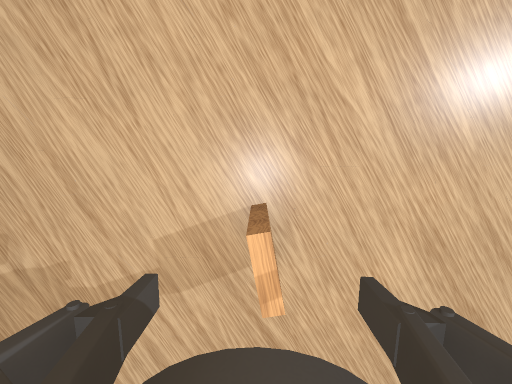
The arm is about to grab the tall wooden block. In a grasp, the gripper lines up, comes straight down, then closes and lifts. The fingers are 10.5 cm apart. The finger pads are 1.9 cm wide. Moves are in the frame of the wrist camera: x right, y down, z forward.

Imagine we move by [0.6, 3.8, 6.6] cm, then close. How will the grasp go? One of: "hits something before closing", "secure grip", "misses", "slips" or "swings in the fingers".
secure grip

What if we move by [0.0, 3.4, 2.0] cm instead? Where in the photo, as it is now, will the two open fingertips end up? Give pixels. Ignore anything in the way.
[172, 333] and [344, 336]

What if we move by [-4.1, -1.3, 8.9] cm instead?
[153, 235] and [269, 236]

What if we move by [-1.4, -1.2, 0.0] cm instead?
[131, 267] and [331, 270]

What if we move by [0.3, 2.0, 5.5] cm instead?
[192, 287] and [331, 289]
